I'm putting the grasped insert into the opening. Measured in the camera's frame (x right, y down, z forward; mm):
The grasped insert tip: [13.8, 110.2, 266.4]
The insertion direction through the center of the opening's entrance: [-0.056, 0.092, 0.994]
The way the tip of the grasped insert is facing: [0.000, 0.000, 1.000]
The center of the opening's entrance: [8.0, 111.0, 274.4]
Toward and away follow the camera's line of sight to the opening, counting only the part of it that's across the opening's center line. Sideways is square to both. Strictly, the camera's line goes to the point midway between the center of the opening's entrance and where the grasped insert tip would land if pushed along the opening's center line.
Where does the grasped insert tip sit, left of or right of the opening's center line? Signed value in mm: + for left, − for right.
-5.1
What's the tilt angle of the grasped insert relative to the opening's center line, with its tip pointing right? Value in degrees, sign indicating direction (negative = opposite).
5
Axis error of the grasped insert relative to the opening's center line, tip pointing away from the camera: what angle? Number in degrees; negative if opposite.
-4
